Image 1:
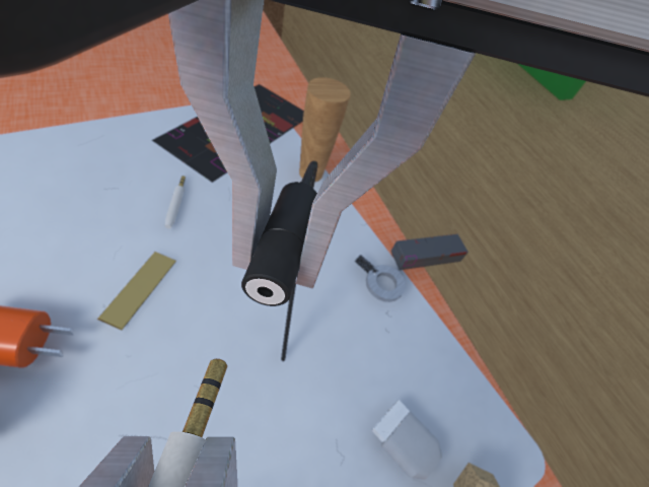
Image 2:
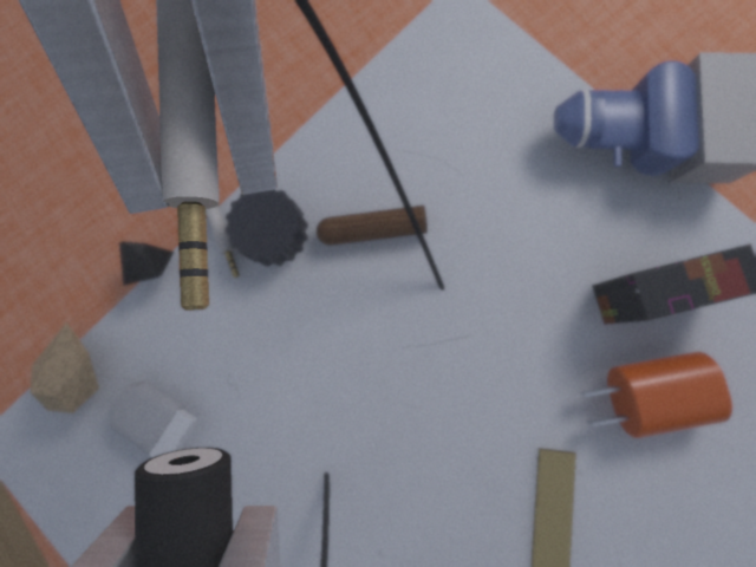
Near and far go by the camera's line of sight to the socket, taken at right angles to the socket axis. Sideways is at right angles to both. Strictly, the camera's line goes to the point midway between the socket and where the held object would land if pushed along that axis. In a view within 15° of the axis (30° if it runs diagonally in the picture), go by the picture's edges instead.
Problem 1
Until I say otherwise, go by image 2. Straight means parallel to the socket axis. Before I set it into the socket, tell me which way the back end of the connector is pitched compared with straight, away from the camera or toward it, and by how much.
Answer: Away from the camera by 1.9°

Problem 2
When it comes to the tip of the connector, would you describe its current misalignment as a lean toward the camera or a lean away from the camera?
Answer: Toward

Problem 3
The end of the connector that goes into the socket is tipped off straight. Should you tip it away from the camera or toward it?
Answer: away

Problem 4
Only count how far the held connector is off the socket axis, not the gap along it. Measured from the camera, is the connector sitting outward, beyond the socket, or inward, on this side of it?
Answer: Inward

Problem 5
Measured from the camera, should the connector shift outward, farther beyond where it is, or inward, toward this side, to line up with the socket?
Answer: Outward

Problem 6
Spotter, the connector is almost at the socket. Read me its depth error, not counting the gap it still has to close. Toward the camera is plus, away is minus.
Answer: +3.8 mm

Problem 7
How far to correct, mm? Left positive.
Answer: 1.7 mm
